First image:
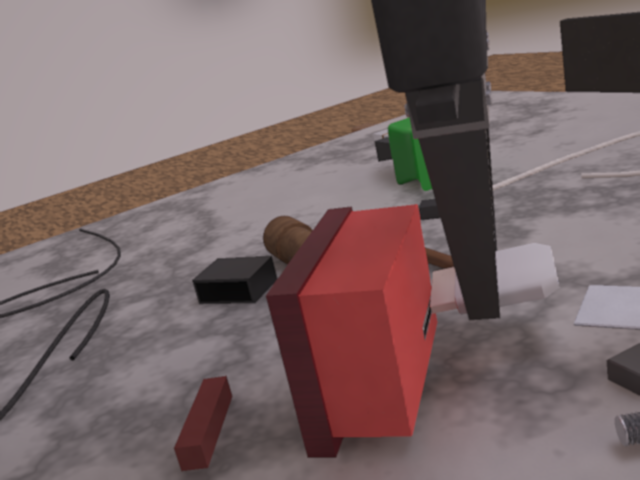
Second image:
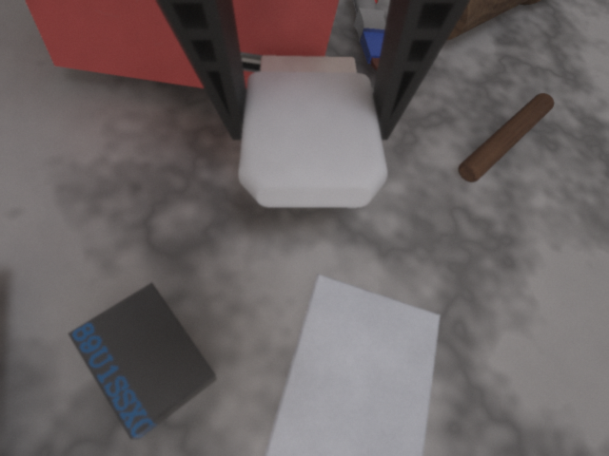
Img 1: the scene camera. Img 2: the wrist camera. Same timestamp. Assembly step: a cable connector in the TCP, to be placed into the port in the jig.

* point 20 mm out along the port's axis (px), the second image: [250, 114]
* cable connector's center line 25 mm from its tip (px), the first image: [490, 279]
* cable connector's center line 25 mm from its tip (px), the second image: [310, 119]
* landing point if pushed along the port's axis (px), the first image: [430, 292]
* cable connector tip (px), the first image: [432, 292]
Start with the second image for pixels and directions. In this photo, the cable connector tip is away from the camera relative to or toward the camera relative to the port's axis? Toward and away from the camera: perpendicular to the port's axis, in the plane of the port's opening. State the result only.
toward
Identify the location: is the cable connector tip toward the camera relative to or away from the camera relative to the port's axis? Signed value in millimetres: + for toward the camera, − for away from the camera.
3
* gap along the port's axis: 1 mm
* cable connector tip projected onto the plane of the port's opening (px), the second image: [307, 60]
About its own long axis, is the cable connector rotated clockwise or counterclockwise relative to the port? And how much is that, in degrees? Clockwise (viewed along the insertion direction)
counterclockwise, 8°
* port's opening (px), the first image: [427, 317]
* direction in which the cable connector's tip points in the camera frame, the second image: [-0.02, -0.82, 0.58]
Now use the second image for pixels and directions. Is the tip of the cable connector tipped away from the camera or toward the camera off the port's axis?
away
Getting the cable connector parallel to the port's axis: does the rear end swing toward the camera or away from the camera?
away
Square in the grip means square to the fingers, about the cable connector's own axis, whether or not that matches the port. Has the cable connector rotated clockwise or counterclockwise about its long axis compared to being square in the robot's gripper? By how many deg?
clockwise, 2°
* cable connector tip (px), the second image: [307, 62]
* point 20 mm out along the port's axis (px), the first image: [476, 314]
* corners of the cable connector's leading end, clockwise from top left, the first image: [432, 271], [435, 279], [432, 314], [429, 306]
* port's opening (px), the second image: [256, 63]
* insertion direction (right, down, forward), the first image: [-0.94, 0.09, 0.31]
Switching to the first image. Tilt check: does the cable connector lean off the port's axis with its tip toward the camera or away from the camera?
away
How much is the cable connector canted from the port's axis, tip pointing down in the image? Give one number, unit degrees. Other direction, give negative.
8
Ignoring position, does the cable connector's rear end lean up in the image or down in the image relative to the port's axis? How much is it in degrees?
up, 8°
